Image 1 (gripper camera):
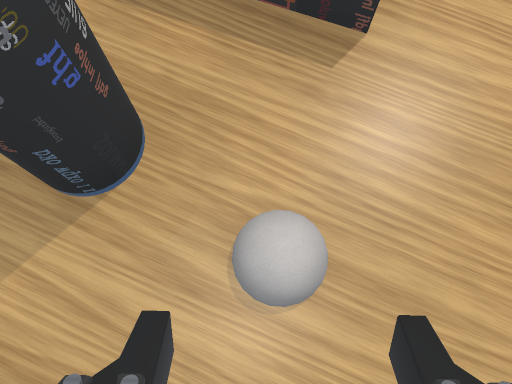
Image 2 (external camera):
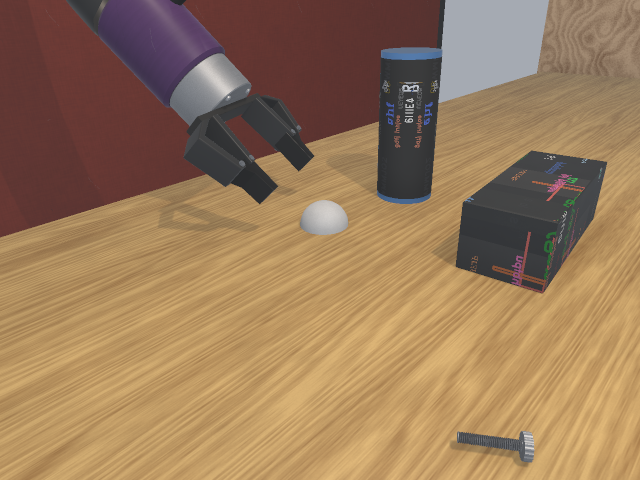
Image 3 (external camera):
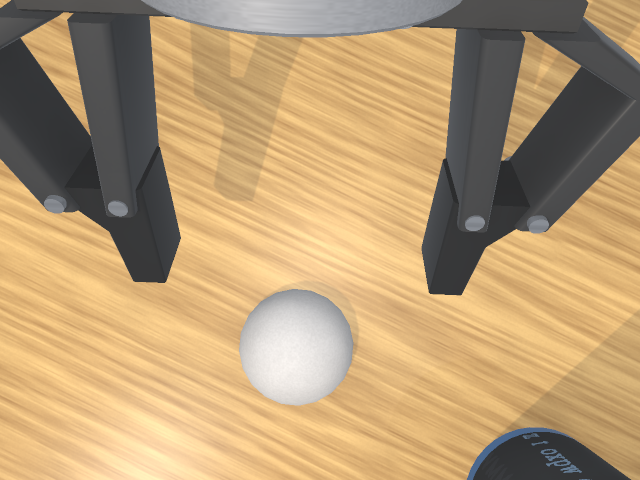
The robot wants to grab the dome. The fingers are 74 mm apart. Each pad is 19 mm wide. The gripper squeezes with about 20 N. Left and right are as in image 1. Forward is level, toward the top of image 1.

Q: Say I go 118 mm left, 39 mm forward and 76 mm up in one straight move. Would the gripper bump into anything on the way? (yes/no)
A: no
